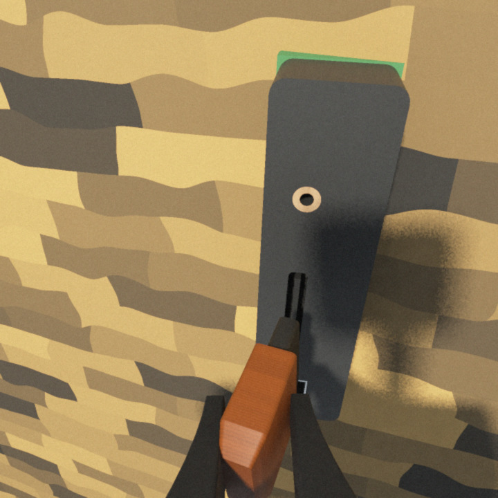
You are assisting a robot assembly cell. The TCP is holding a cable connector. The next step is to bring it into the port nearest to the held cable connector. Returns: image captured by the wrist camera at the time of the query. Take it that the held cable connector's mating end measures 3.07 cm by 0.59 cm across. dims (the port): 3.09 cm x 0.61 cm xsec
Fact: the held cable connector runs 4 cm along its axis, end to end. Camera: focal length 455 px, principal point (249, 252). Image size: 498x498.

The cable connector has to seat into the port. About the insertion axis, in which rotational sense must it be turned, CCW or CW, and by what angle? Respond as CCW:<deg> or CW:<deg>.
CW:3
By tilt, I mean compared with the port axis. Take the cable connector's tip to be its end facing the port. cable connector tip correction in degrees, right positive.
-12
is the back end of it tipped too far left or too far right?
left
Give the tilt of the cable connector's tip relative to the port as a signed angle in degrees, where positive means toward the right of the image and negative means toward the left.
+12°
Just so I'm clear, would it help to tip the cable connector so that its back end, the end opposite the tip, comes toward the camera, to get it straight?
Yes
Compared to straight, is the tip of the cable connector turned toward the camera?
Yes
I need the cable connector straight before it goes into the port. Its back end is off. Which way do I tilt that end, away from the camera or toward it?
Toward the camera.
